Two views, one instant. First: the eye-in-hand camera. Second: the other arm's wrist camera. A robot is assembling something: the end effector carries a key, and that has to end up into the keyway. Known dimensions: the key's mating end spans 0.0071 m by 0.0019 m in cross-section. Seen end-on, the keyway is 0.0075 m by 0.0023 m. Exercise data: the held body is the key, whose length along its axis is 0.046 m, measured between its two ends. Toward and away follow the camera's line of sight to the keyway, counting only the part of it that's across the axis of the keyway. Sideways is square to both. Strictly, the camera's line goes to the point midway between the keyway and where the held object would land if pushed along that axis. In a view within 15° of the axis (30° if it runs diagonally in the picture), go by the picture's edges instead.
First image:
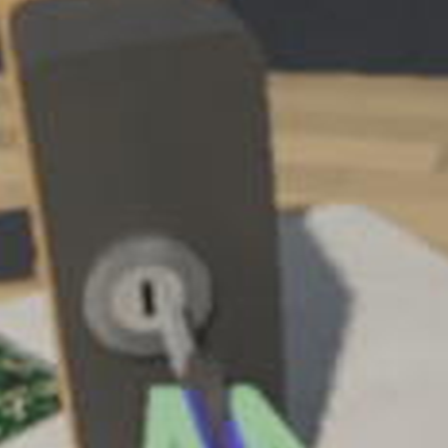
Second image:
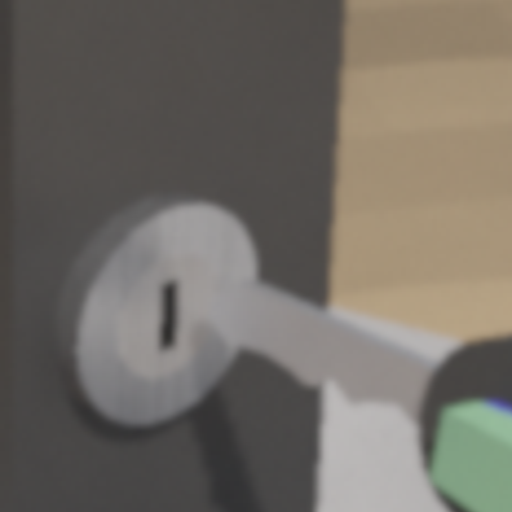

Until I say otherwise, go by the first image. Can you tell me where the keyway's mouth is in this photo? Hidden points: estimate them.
x=148, y=298
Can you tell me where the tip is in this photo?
x=161, y=297
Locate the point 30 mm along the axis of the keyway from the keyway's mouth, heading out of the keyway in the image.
x=176, y=389
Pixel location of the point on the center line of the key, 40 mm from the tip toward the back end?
x=206, y=427
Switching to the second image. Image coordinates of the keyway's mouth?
x=168, y=315
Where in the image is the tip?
x=216, y=304
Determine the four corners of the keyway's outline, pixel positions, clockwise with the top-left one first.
x=160, y=284, x=178, y=277, x=176, y=346, x=158, y=353
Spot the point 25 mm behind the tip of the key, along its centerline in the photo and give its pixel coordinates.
x=412, y=394
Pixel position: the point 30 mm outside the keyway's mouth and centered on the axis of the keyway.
x=399, y=425
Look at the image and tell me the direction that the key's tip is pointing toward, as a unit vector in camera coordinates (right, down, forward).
[-0.51, -0.36, 0.78]
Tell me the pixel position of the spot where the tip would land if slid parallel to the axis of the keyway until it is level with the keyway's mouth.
x=184, y=289
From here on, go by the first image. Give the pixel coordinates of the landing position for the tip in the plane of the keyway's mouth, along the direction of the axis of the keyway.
x=157, y=286
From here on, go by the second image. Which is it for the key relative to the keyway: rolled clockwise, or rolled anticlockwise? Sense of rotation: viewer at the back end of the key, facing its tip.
clockwise
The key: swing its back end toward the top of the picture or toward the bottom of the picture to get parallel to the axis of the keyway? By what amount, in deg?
down, 0.2°
